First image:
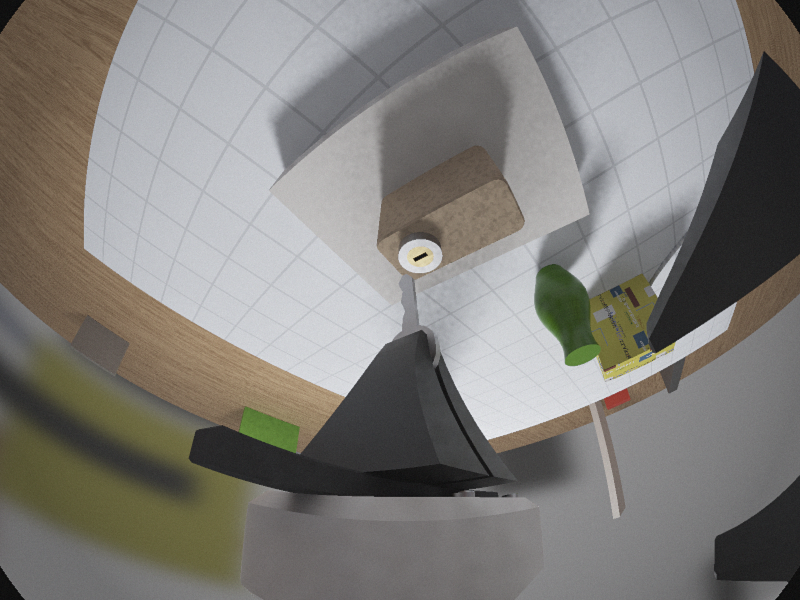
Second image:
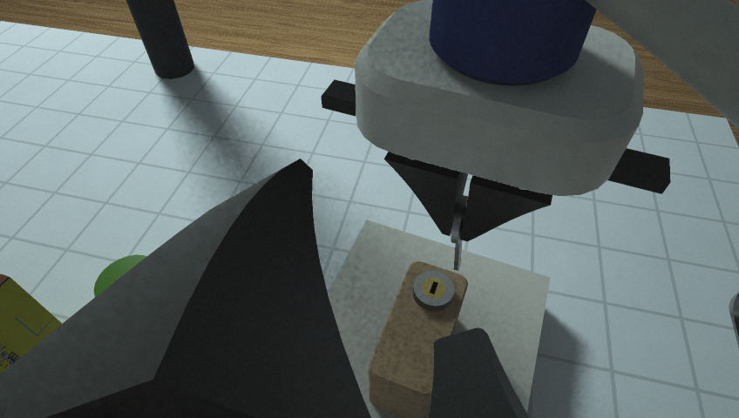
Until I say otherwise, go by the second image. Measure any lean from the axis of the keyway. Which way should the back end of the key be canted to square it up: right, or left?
It should be canted right.
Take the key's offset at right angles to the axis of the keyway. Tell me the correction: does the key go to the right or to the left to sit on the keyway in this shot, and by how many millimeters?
To the left, 9 millimeters
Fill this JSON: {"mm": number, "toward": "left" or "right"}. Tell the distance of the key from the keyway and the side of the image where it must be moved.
{"mm": 9, "toward": "left"}
